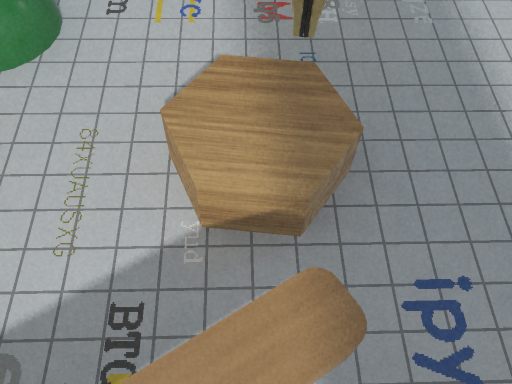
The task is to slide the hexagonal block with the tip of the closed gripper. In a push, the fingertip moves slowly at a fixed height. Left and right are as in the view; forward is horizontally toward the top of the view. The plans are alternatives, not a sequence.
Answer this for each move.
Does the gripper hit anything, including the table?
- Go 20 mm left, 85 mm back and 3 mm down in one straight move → Yes.
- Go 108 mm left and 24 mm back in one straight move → No.
